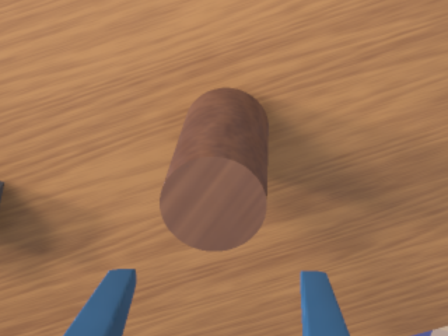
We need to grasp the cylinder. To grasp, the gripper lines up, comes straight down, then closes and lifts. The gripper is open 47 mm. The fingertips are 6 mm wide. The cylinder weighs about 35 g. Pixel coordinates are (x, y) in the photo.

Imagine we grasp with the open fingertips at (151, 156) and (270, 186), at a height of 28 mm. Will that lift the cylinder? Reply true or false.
true
